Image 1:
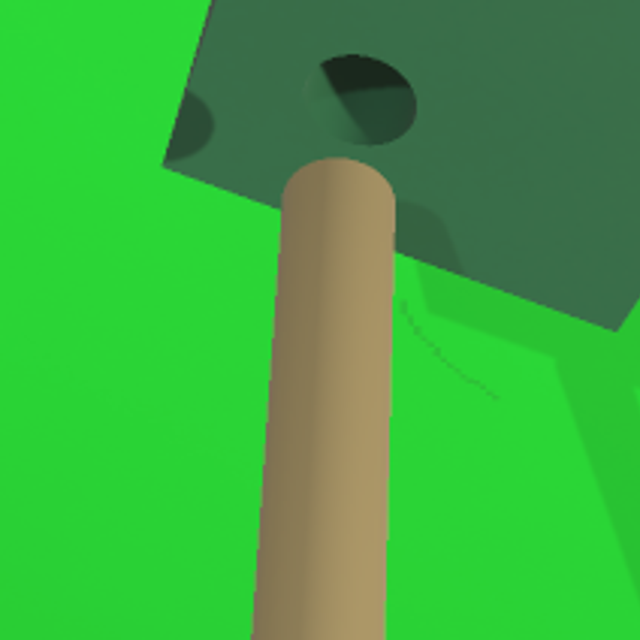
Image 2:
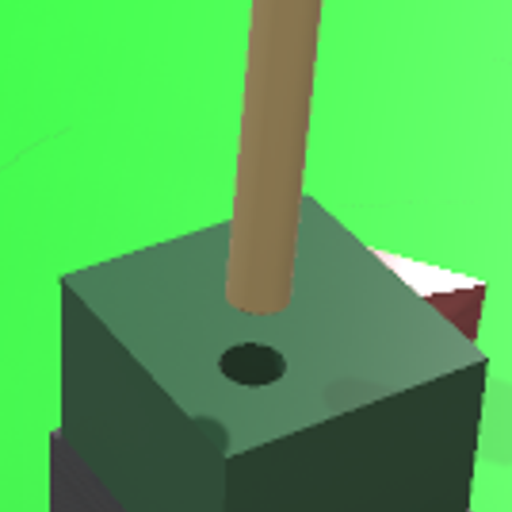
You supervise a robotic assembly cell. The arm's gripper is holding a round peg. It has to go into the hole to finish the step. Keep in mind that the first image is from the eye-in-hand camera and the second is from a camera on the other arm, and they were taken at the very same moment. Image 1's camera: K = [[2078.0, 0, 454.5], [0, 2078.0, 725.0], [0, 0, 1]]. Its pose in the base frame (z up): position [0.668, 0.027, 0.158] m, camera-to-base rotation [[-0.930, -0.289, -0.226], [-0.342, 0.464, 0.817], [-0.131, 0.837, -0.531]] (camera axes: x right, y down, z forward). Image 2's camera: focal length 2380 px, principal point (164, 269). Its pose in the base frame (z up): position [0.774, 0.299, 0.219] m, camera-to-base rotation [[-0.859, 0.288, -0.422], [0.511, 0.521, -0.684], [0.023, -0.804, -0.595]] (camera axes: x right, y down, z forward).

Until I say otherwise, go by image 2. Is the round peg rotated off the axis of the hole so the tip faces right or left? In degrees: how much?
Left, 2°

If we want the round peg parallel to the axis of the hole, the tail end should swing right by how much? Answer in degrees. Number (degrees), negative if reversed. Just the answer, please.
-2

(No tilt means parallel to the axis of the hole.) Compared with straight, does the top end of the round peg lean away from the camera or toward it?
away
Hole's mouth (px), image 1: (360, 101)
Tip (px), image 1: (339, 199)
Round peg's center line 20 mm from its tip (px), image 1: (328, 425)
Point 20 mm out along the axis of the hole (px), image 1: (310, 319)
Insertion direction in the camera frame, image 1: [0.13, -0.84, 0.53]
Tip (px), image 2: (257, 299)
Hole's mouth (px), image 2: (252, 364)
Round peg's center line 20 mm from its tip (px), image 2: (273, 136)
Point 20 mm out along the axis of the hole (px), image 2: (260, 219)
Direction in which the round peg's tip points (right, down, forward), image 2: [-0.07, 0.87, 0.48]
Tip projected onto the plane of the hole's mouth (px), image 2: (253, 364)
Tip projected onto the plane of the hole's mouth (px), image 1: (361, 103)
